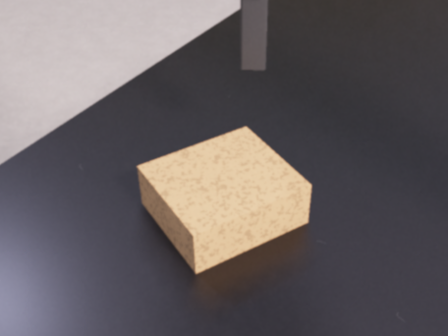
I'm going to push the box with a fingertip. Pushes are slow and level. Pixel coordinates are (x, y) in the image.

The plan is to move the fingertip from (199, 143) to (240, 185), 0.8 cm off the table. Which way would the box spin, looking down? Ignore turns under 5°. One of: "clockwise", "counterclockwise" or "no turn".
clockwise
